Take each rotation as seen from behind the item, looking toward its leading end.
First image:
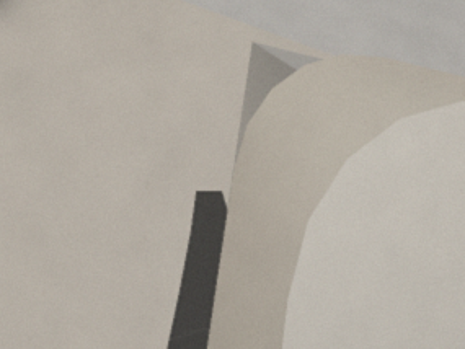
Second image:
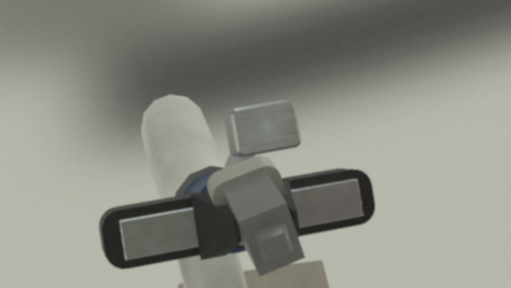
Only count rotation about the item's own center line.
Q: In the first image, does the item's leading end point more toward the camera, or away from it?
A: away
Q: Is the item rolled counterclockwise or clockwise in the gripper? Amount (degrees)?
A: 13.6° clockwise
